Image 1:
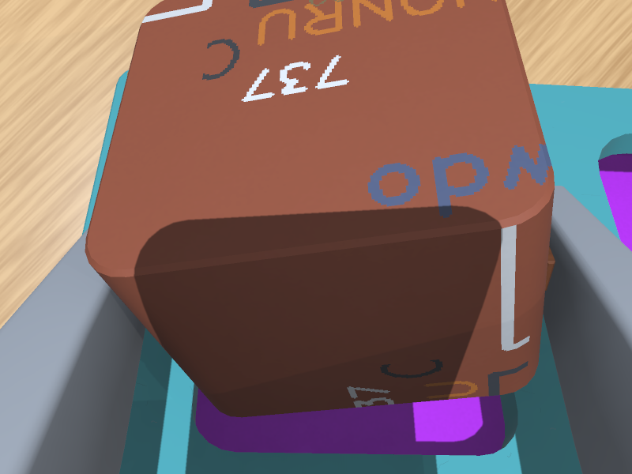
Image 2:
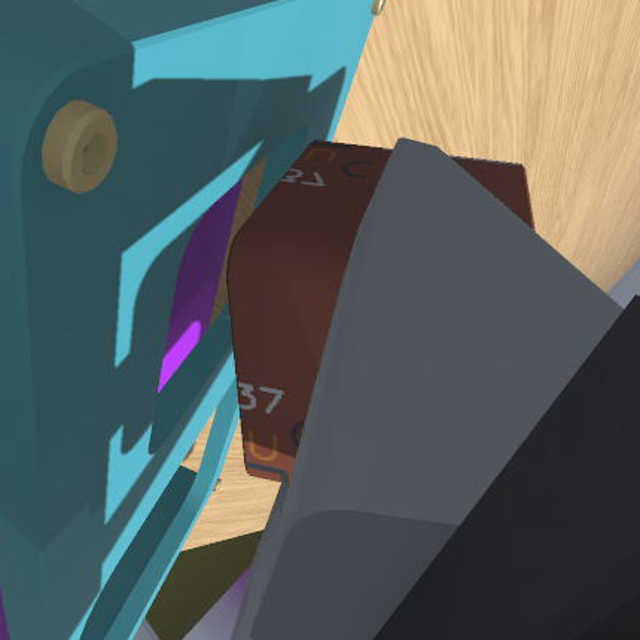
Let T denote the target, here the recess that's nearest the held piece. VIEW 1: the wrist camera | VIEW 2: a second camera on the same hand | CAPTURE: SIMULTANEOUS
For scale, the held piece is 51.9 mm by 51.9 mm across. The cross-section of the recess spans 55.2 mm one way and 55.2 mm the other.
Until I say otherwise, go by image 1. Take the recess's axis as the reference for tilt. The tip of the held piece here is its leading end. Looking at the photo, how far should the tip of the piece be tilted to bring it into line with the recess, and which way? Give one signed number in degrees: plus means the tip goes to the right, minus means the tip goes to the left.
-17°

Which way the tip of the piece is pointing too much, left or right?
It points too much to the right.

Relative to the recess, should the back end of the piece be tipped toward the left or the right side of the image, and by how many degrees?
Toward the right side, 17 degrees

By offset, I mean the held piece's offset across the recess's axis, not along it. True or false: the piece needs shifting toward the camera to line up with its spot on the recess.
True

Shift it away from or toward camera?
Toward

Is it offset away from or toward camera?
Away
